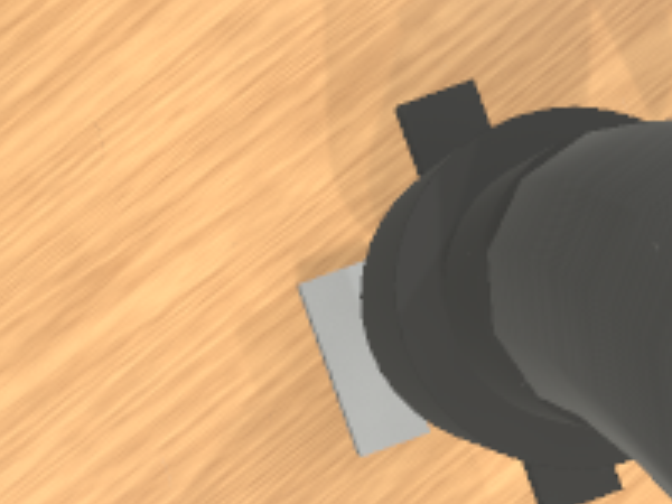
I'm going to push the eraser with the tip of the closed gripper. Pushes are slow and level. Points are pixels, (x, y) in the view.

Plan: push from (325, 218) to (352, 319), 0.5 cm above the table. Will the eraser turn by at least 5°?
No.
